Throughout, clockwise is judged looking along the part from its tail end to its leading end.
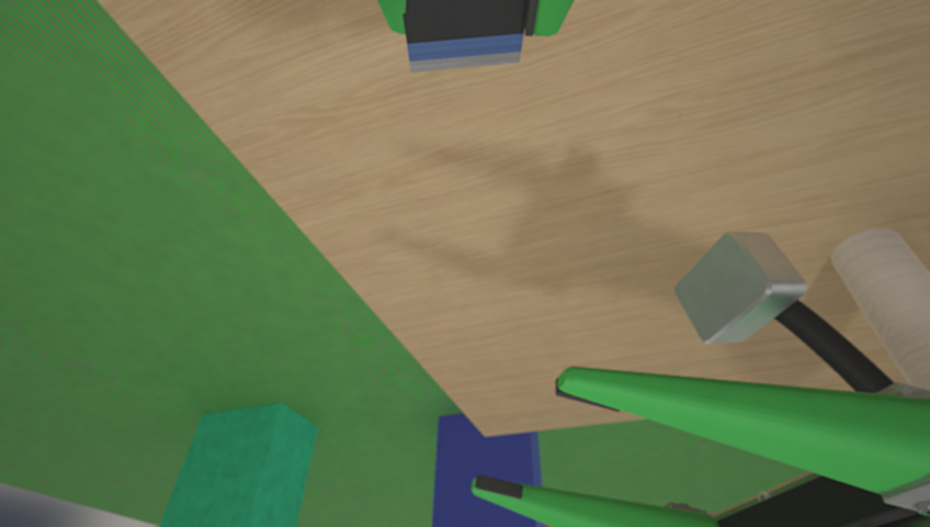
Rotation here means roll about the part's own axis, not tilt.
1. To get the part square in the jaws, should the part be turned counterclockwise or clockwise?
Clockwise
